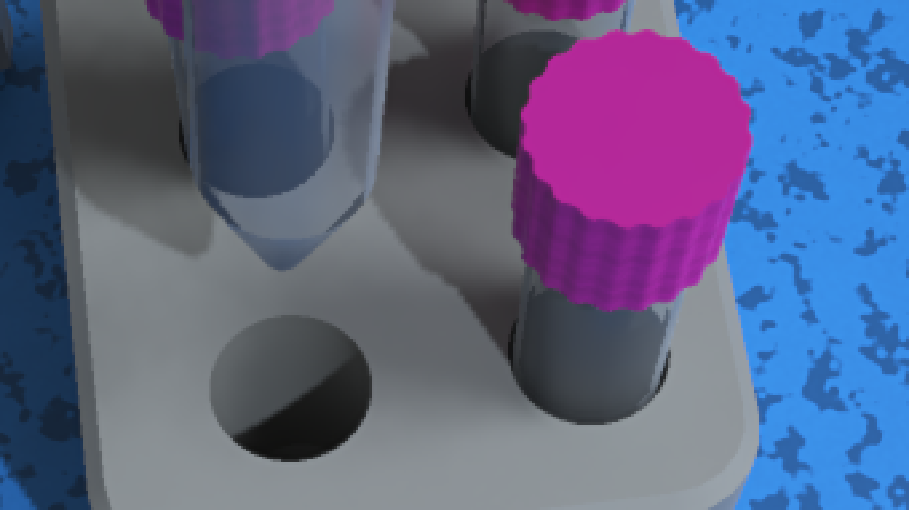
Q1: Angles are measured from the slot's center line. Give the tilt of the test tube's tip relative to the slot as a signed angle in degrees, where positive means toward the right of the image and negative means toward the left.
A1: -3°
